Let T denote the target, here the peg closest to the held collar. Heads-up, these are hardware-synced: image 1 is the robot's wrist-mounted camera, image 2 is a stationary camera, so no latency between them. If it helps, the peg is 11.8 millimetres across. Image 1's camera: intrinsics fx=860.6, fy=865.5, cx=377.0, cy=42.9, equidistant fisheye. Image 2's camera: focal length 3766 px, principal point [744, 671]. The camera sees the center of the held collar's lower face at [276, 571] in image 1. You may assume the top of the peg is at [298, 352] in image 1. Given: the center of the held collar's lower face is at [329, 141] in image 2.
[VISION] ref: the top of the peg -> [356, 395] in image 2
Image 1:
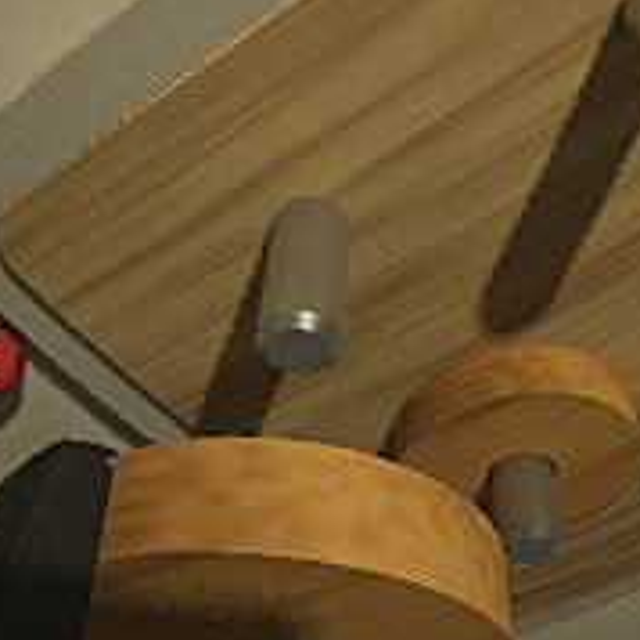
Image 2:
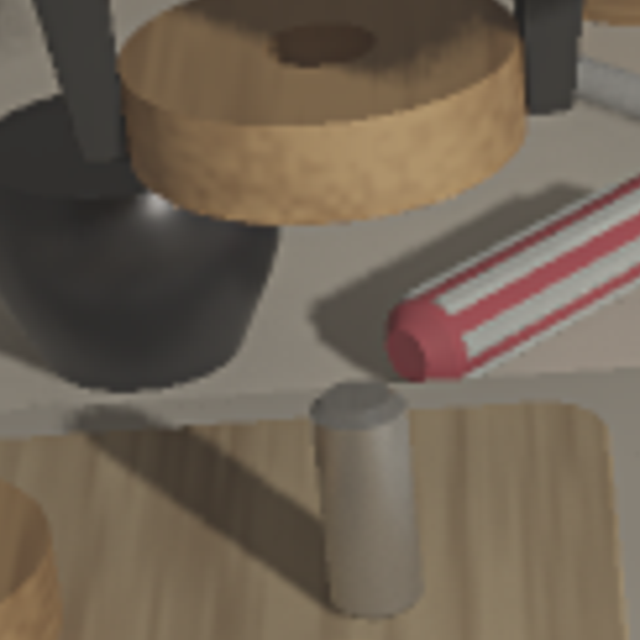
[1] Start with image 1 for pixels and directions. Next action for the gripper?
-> It's lined up and straight, so slide it straight on.
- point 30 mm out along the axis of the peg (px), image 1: [279, 544]
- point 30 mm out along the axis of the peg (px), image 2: [332, 169]
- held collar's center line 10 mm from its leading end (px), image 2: [321, 61]
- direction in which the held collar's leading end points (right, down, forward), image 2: [0.04, 0.85, 0.53]
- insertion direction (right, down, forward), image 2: [0.04, 0.85, 0.53]
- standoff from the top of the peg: 33.5 mm
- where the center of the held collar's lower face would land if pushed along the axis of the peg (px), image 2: [356, 395]
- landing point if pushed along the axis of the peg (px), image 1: [298, 352]
